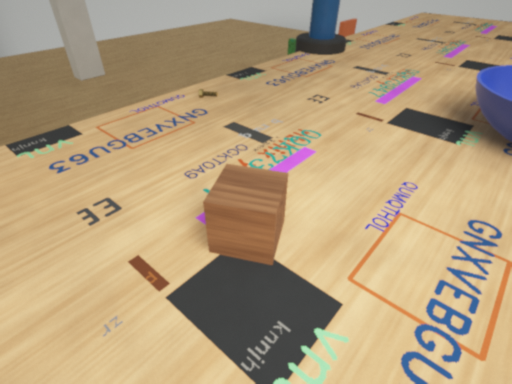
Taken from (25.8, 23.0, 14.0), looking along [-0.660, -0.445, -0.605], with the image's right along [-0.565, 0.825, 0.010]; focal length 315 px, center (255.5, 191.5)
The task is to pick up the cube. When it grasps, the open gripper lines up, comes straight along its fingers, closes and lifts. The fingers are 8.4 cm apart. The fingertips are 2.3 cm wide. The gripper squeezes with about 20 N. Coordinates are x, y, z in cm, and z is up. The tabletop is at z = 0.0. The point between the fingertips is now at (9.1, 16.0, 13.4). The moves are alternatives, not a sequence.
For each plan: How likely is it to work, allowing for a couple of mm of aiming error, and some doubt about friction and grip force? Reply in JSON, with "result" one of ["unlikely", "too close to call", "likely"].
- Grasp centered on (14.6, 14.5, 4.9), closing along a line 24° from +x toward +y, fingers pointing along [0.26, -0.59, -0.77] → {"result": "unlikely"}
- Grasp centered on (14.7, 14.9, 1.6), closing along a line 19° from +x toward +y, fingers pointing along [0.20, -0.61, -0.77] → {"result": "likely"}
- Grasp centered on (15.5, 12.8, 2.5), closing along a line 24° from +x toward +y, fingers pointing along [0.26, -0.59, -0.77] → {"result": "likely"}
